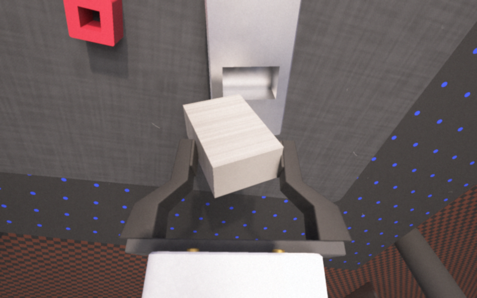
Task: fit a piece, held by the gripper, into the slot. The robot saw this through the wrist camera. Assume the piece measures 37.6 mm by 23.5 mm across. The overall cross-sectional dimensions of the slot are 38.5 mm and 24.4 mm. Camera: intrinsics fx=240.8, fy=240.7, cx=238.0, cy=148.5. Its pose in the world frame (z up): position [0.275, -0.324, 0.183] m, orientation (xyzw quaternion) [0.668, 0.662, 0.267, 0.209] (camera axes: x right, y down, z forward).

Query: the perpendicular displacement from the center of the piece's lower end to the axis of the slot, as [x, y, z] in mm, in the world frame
[-13.3, 26.6, 0.0]
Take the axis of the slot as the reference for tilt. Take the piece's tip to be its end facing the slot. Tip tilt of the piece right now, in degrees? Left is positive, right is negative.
+19°
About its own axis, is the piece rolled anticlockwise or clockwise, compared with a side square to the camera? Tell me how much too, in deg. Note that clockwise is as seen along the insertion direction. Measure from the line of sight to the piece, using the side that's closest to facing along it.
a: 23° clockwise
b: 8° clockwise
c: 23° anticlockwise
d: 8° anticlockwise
a
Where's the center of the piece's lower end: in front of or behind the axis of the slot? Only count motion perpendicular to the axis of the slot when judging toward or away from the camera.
Behind
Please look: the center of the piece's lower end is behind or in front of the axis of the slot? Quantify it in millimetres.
Behind, 10.2 mm
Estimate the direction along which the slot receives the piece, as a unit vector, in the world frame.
[0.00, 0.00, -1.00]
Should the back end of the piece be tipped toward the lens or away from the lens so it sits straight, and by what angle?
Toward the lens, 6°
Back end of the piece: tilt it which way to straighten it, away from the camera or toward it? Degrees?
Toward the camera, 6°
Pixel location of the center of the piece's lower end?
[212, 114]
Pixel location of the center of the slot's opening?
[250, 83]
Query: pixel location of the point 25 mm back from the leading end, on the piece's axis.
[226, 137]
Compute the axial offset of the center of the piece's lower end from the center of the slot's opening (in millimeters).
17.7 mm
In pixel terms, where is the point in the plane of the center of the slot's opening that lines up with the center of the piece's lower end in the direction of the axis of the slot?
[213, 101]
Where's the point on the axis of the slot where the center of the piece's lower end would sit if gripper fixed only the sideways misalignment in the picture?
[253, 95]
